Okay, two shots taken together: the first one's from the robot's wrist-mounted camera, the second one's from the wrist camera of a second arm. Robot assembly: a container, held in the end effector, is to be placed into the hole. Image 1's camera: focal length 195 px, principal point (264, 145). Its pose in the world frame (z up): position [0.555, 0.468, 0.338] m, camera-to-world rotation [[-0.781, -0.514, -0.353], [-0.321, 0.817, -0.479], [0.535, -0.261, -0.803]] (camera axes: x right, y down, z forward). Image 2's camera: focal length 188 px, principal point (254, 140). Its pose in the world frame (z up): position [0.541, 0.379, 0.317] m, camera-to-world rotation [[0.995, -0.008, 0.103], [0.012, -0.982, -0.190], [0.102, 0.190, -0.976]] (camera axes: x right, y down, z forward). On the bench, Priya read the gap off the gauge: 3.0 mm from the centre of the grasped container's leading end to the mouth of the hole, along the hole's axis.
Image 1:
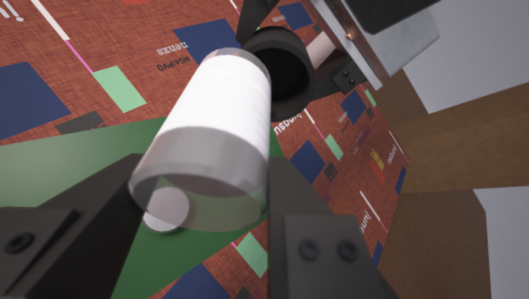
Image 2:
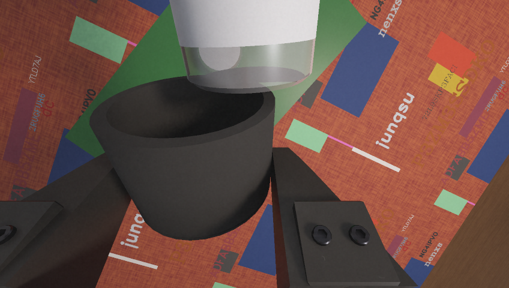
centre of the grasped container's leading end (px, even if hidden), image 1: (235, 84)
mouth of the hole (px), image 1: (272, 87)
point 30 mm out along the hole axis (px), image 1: (271, 114)
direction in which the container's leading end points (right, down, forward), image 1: [0.04, -0.72, 0.69]
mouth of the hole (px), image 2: (191, 98)
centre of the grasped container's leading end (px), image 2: (249, 76)
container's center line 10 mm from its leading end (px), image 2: (248, 46)
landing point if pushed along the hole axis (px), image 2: (250, 84)
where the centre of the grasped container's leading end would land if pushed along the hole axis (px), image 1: (236, 82)
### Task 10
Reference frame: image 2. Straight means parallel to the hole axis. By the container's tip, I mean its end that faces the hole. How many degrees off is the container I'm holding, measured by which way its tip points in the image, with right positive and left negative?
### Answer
2°
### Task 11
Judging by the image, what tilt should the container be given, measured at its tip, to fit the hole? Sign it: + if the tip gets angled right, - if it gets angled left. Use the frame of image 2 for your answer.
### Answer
-2°
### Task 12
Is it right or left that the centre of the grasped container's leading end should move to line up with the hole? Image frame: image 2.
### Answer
left
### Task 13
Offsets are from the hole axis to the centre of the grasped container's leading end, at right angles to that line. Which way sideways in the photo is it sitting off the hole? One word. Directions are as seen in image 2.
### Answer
right
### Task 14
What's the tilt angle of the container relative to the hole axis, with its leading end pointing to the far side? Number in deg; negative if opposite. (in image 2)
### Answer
-3
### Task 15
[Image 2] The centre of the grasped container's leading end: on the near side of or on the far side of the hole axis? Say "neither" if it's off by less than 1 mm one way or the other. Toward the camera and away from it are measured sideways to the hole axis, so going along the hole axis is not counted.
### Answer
far side
